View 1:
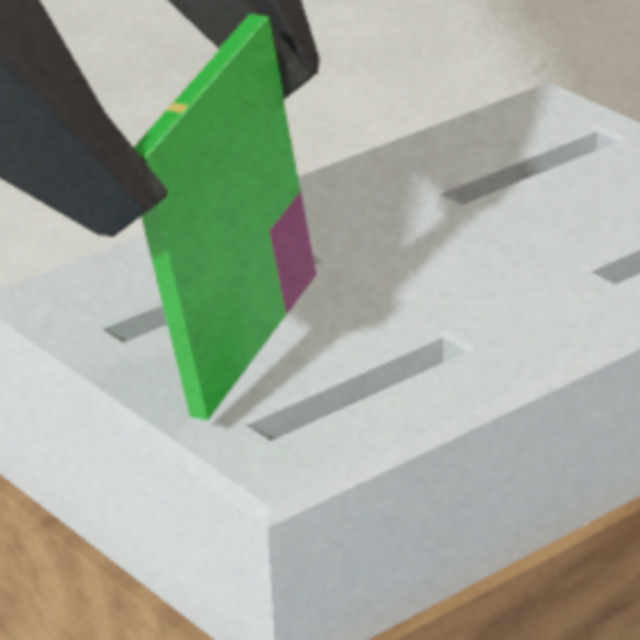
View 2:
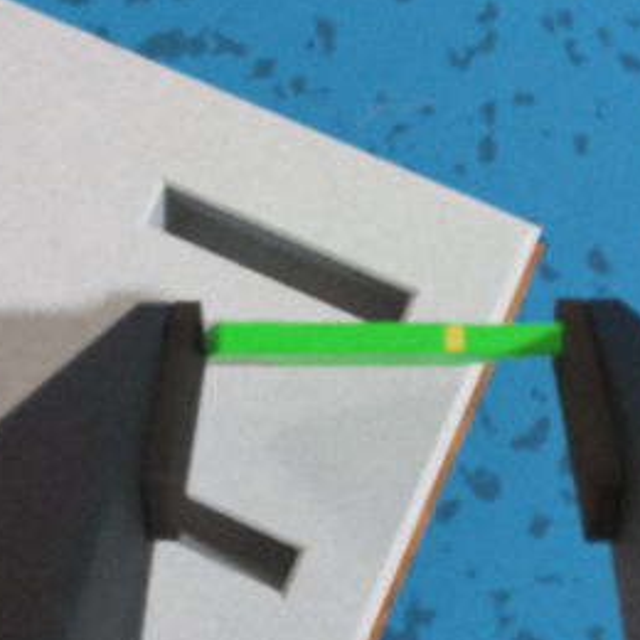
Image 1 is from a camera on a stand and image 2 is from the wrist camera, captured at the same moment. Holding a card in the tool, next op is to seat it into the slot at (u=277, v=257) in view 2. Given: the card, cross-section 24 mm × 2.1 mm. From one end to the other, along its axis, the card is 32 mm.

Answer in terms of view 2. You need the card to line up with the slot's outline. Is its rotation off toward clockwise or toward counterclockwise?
It's off toward counterclockwise.
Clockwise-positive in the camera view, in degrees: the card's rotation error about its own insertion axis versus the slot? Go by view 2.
-24°
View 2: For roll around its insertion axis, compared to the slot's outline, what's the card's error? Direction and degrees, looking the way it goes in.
Counterclockwise 24°
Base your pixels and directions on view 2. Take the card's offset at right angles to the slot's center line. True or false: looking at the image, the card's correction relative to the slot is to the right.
False
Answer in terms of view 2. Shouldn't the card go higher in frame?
Yes
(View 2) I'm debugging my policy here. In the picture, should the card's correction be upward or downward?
Upward
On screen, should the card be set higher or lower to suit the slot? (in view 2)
higher
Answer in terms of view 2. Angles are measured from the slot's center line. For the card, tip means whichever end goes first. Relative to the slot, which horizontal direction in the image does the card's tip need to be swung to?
Right
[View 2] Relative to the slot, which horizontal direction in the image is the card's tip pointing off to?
Left
